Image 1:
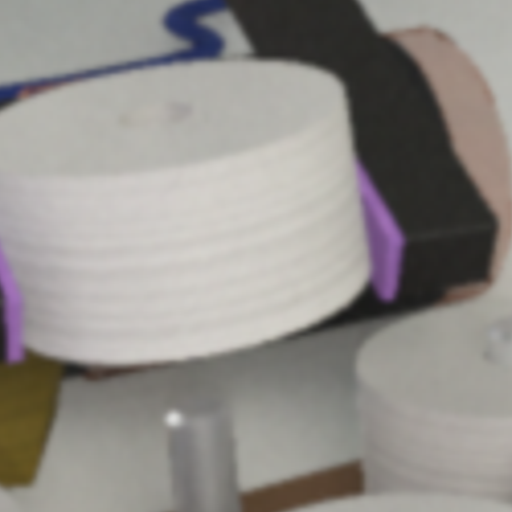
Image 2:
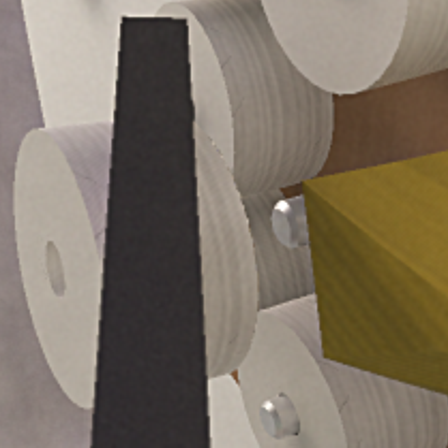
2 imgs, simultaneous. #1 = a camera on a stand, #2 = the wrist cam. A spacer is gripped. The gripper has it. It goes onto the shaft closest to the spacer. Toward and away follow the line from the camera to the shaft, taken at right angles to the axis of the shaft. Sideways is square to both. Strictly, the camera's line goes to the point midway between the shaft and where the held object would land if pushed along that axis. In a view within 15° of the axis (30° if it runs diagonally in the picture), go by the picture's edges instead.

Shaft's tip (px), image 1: (197,406)
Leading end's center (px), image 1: (190,292)
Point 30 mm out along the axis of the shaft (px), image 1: (173,168)
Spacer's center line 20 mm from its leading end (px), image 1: (159,129)
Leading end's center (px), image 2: (189,245)
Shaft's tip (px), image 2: (281,226)
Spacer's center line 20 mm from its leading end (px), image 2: (65,268)
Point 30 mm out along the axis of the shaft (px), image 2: (102,273)
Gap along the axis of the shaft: 15 mm
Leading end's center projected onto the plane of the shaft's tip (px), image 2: (276,221)
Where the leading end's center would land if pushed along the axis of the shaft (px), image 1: (202,410)

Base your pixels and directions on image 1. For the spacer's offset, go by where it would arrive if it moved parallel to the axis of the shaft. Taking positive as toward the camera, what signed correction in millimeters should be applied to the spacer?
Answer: -1 mm

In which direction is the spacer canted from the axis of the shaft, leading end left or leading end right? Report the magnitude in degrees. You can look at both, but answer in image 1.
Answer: Right, 5 deg

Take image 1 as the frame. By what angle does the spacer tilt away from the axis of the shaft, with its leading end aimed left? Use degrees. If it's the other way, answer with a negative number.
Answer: -5

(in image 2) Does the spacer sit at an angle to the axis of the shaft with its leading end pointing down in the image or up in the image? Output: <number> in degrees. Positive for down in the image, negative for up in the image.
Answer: 3

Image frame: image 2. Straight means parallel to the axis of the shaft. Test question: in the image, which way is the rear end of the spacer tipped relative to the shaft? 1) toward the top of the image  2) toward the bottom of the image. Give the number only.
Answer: 1
